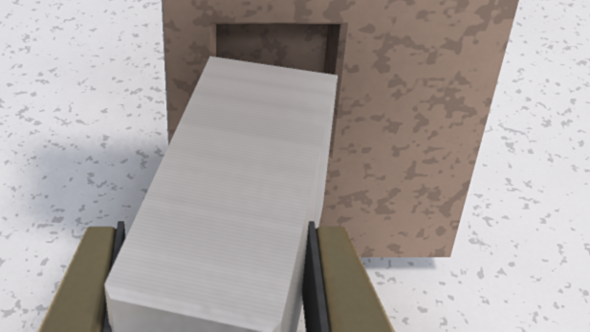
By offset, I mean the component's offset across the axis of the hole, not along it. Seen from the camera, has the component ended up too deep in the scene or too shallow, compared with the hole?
Too deep
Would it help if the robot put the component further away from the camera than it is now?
No
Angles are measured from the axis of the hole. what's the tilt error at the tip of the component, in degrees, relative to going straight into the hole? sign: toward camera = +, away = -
-2.7°
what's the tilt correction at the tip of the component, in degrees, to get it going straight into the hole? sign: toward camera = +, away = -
+2.7°
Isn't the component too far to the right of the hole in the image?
No
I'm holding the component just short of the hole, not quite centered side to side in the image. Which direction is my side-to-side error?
Leftward.
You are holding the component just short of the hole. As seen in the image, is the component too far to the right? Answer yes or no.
No
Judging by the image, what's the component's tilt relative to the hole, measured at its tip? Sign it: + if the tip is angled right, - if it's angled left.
14.2°
